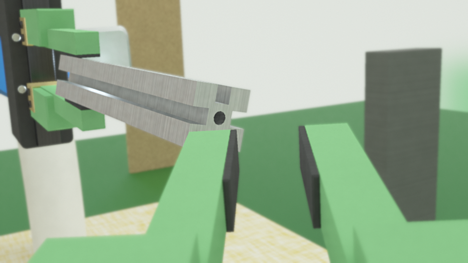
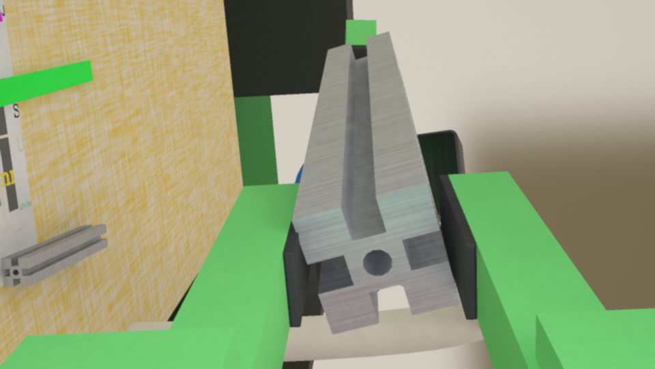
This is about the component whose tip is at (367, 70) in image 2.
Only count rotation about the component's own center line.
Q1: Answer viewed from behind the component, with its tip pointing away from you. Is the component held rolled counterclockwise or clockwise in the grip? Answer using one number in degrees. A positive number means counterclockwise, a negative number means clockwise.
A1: 13.0
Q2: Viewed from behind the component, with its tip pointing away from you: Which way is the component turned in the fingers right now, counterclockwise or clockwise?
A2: Counterclockwise
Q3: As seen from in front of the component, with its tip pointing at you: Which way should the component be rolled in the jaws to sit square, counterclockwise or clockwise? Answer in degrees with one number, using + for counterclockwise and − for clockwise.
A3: 13.0
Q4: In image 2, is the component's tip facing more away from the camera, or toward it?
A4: Away
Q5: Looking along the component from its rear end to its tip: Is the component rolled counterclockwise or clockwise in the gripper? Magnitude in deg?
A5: 13.0 degrees counterclockwise
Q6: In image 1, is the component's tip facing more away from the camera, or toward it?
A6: Toward
